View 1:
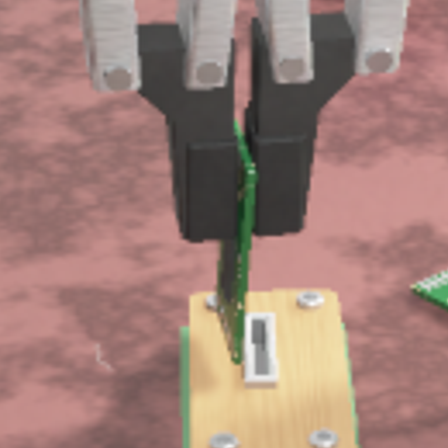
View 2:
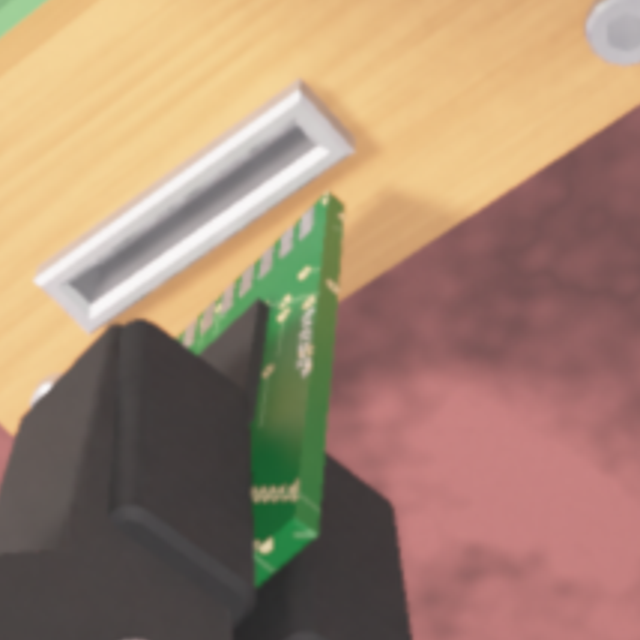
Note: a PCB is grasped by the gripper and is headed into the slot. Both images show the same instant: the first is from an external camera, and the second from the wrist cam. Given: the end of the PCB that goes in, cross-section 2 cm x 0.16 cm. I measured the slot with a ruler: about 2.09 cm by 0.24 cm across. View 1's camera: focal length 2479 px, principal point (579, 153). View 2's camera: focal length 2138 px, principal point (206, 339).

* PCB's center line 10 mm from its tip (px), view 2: (226, 364)
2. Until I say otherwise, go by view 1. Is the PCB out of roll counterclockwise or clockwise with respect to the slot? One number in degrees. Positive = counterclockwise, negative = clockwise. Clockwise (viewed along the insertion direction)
8.5
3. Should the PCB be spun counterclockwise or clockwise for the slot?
Clockwise
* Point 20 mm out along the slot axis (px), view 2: (160, 391)
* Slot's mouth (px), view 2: (189, 221)
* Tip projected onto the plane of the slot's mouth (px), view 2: (240, 277)
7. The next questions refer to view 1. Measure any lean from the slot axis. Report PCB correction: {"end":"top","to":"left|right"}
{"end":"top","to":"left"}
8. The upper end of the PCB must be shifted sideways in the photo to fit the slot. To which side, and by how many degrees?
Left, 4.0°
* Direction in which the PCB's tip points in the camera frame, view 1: [-0.13, 0.88, 0.45]
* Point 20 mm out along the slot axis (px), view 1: (259, 245)
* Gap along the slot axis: 2 mm
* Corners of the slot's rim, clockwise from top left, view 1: (251, 316), (264, 315), (267, 373), (254, 373)
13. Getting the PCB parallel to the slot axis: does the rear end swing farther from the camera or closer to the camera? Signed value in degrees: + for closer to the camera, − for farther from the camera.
-2.2
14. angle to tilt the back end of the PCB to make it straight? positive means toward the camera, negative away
-2.2°
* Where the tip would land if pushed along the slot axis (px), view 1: (227, 344)
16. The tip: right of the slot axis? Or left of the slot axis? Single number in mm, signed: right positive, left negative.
-6
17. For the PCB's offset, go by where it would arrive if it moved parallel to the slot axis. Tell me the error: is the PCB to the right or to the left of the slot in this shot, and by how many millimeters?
To the left, 6 millimeters
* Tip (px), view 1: (227, 336)
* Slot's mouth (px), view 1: (259, 343)
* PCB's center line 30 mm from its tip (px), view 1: (238, 190)
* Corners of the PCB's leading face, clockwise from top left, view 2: (137, 372), (328, 188), (346, 203), (154, 386)
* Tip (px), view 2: (238, 290)
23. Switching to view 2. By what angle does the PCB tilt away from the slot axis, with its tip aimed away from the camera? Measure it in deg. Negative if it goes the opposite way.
4.4
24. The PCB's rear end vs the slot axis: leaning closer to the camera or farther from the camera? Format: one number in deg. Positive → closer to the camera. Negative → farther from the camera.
4.4
